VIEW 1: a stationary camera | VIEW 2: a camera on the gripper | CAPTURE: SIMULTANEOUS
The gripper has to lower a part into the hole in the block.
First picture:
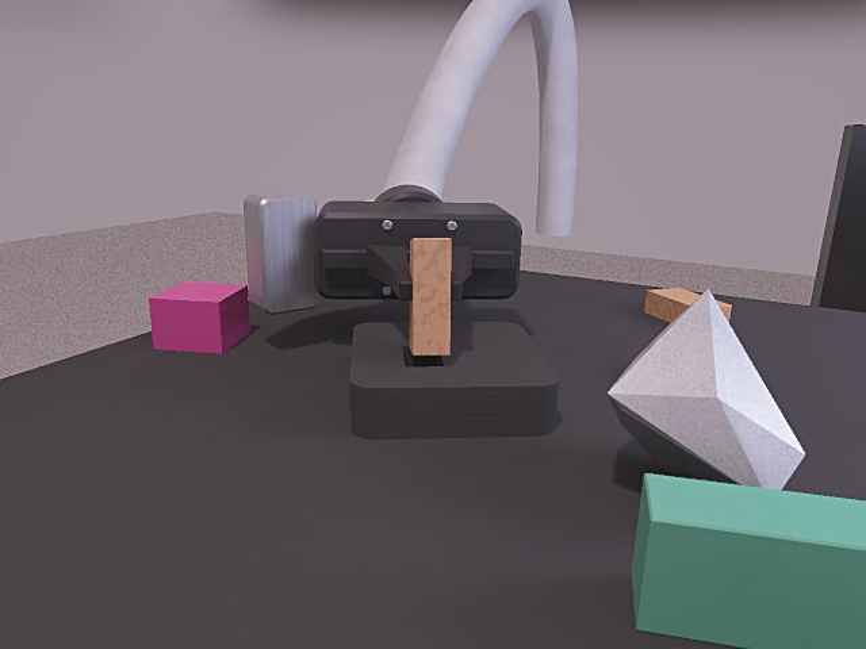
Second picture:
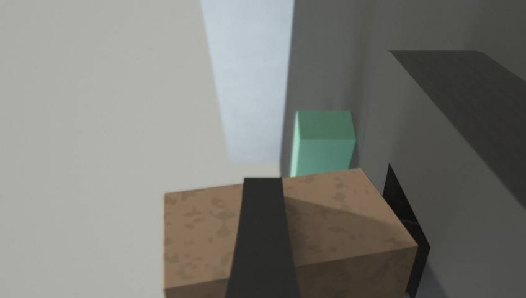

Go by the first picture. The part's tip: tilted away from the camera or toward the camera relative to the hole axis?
toward

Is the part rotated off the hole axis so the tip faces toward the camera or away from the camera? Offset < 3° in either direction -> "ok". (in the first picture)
toward

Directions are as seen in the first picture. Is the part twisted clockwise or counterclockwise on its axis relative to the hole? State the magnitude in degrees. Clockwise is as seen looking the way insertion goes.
0.0°

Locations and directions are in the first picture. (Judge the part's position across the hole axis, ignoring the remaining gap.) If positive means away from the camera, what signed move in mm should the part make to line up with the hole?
+2.5 mm

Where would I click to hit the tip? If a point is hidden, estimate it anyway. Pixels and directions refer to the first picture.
[428, 351]

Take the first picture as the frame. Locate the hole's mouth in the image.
[422, 355]

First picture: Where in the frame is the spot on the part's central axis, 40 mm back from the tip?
[429, 261]

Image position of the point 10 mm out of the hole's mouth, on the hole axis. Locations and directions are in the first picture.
[422, 334]

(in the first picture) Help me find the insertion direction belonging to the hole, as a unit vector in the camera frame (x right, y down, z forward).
[-0.03, 0.96, 0.29]

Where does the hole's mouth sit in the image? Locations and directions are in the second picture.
[399, 227]

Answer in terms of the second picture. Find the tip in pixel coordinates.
[382, 227]

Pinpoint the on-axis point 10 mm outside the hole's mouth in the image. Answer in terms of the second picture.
[356, 227]

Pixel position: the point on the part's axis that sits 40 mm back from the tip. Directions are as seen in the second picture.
[213, 254]

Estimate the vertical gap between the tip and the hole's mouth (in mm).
2.9 mm

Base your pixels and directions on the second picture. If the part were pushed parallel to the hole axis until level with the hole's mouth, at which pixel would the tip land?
[394, 227]

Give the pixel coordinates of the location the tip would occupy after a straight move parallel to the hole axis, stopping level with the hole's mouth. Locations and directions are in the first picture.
[428, 357]

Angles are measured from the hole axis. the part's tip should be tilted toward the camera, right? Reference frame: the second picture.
yes

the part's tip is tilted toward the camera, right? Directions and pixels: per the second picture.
no

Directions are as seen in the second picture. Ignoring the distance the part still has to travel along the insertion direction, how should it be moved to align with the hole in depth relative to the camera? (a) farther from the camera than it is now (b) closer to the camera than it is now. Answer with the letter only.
b

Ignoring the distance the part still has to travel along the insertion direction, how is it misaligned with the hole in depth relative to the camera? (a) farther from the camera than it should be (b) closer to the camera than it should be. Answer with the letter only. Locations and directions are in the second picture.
a
